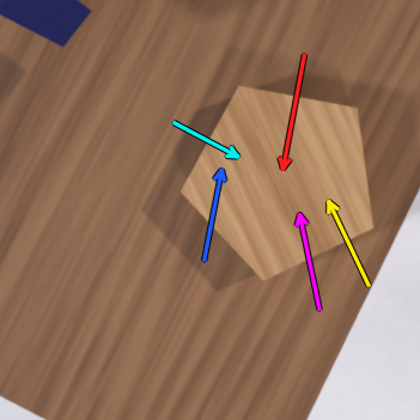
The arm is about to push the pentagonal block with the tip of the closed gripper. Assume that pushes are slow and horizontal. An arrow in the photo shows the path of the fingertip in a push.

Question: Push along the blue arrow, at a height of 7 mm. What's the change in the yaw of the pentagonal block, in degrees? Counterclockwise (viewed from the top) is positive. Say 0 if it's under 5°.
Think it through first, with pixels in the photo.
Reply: The push goes from [204, 260] to [221, 170].
In the photo, it goes mostly up.
The center of mass is at [282, 177].
The push's line passes left of the center of mass.
Pushing up, left of the center of mass, turns it clockwise.
Answer: -23
